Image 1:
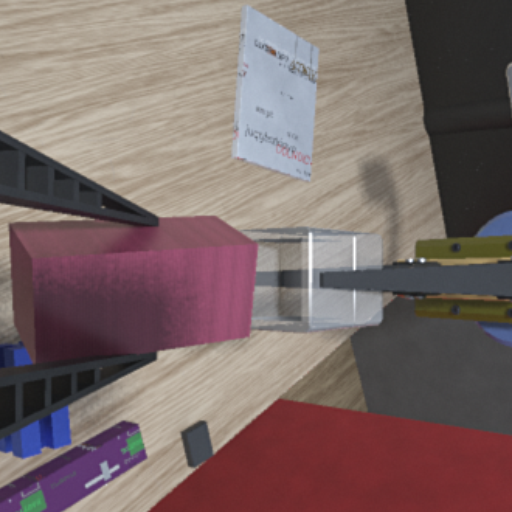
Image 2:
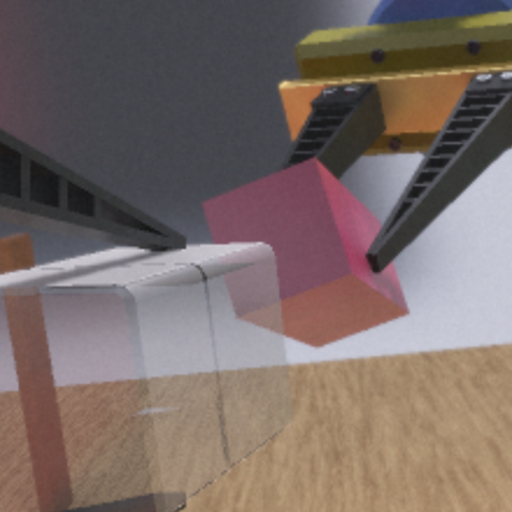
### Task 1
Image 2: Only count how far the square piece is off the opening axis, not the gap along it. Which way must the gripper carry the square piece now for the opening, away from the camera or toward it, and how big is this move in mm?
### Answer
Away from the camera, 6 mm.

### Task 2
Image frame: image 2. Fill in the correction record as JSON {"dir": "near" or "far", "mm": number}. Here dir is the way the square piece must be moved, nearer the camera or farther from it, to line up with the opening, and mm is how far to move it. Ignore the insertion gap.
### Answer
{"dir": "far", "mm": 6}

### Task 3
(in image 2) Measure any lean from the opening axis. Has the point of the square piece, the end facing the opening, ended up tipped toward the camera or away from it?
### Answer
Toward the camera

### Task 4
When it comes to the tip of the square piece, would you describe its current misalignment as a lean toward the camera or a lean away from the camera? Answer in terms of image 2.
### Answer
Toward

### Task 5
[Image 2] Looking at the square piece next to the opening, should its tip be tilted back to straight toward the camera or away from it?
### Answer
Its tip should be tilted back away from the camera.

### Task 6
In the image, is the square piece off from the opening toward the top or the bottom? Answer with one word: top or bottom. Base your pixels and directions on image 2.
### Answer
top

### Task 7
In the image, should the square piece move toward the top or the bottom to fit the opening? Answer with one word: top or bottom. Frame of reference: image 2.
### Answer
bottom

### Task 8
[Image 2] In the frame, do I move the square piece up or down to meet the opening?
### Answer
down

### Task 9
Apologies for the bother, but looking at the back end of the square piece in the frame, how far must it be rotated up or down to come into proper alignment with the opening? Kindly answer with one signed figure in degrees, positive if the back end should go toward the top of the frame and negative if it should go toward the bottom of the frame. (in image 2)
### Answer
+18°

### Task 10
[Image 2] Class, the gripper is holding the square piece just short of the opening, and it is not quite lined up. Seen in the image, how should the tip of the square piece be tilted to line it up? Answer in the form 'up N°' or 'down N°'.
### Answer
down 18°

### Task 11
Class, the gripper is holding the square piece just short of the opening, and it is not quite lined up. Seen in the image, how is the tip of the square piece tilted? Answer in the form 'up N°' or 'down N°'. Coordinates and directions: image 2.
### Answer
up 18°
